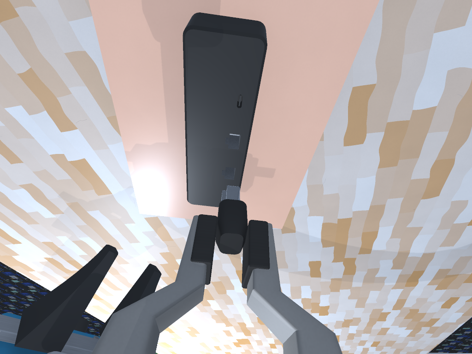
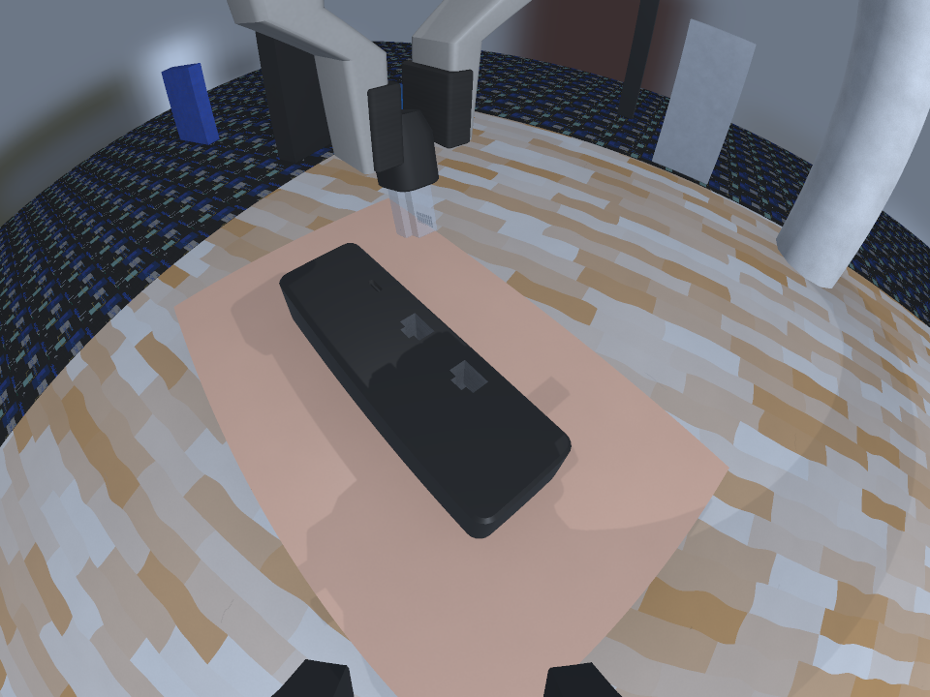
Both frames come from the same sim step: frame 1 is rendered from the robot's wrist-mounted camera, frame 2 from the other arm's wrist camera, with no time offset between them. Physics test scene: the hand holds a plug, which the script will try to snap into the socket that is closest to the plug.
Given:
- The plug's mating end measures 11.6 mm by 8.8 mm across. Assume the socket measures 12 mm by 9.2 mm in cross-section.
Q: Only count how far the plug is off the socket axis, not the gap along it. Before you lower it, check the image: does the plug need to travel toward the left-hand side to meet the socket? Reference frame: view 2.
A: Yes
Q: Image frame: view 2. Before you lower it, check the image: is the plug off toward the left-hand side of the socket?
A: No
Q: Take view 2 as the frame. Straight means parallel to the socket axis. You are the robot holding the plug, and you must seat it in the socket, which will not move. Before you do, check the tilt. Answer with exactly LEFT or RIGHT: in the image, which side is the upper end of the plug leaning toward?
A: LEFT
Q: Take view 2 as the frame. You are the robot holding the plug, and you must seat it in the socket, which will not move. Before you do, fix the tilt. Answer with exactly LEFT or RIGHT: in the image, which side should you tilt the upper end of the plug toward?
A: RIGHT
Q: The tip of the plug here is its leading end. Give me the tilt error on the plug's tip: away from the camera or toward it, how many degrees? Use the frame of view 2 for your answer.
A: Toward the camera, 12.1°
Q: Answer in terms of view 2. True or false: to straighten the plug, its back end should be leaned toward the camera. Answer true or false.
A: true
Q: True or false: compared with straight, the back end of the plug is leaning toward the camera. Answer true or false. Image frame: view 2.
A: false
